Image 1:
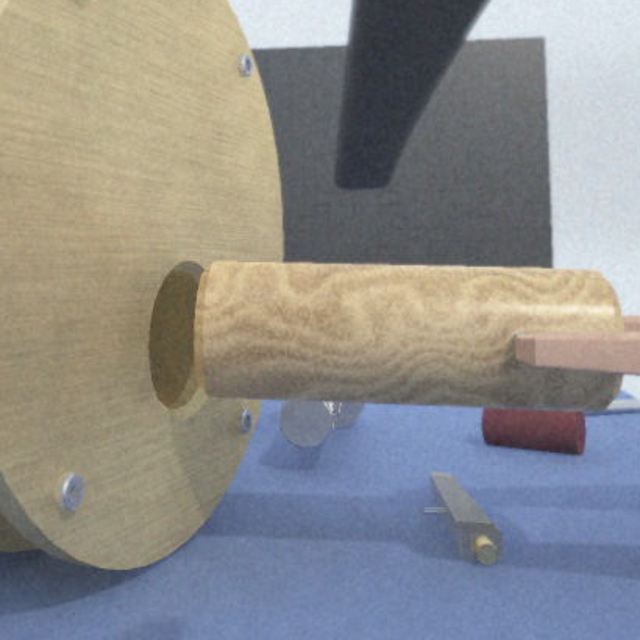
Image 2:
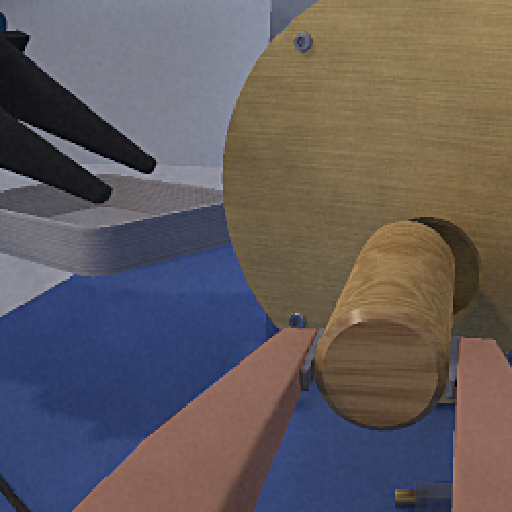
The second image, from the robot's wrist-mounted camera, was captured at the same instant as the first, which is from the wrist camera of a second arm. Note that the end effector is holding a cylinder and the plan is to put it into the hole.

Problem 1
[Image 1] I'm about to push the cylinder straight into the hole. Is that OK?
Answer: Not yet. Tilt the cylinder's tail end 18 degrees towards the camera, pivoting on its tip. Shift the cylinder 2.3 mm down in the image and 5.1 mm away from the camera. Then slide it straight in.
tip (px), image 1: (203, 328)
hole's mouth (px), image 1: (187, 338)
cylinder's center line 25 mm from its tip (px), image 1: (325, 331)
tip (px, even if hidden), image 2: (406, 266)
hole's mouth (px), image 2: (429, 272)
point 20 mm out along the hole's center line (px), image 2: (404, 289)
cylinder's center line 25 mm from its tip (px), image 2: (400, 292)
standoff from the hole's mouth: 6.1 mm
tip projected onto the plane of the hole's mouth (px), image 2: (414, 261)
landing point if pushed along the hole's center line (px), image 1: (177, 327)
